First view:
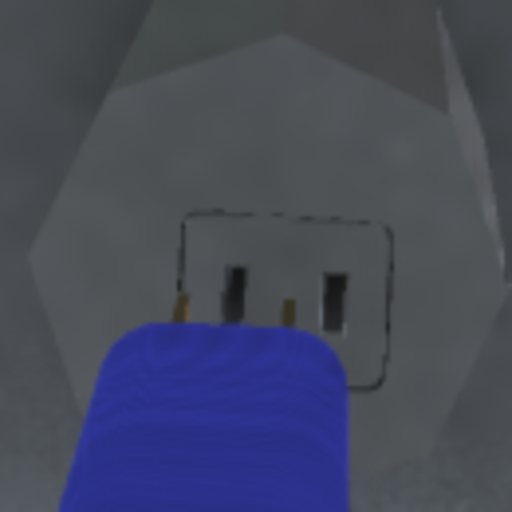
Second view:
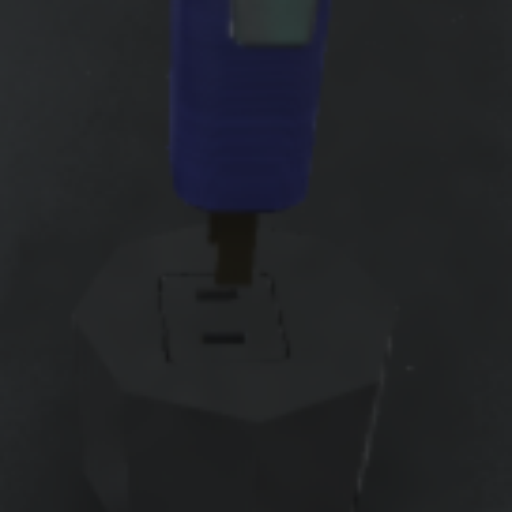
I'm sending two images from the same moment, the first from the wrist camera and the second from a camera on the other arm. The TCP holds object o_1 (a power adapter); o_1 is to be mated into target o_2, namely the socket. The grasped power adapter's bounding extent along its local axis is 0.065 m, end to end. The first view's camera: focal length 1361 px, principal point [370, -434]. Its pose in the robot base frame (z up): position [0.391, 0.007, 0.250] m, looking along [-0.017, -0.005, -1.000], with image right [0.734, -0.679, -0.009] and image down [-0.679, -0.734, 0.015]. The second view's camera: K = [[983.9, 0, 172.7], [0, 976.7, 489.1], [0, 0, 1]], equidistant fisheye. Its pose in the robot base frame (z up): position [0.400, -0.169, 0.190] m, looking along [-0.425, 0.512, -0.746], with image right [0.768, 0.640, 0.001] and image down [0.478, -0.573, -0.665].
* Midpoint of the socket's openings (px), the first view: [283, 301]
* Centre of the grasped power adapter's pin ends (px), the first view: [235, 320]
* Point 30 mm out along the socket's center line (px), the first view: [263, 460]
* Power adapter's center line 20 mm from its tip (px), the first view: [221, 425]
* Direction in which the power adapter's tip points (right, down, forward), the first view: [-0.02, 0.00, 1.00]
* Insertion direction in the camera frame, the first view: [0.01, -0.02, 1.00]
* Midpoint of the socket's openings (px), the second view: [221, 315]
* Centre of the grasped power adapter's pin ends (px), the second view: [228, 263]
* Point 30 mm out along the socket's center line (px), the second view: [227, 172]
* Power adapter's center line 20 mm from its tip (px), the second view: [235, 169]
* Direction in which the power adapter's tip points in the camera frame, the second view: [-0.02, 0.64, 0.77]
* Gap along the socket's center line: 8 mm
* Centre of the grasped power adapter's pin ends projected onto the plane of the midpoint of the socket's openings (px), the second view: [227, 297]
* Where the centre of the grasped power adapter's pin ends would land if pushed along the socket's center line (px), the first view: [242, 285]

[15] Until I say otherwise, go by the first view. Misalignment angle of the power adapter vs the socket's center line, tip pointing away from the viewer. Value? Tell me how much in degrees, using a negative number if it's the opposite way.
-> 1

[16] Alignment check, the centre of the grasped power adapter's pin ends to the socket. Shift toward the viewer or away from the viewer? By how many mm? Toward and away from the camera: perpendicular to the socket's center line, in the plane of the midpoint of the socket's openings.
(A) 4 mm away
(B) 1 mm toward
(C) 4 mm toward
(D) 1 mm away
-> D

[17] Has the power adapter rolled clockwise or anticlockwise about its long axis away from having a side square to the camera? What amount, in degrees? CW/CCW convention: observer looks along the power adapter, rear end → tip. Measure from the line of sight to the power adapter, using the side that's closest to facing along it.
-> 5° anticlockwise

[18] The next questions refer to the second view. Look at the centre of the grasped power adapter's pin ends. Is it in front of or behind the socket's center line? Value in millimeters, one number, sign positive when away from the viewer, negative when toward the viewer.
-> 6

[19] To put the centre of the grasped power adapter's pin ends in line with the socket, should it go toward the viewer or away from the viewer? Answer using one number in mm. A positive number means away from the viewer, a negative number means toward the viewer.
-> -6

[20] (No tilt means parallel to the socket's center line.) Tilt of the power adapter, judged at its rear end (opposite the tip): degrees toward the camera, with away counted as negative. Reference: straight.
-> 2°

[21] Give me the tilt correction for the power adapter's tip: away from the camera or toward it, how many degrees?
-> Toward the camera, 2°
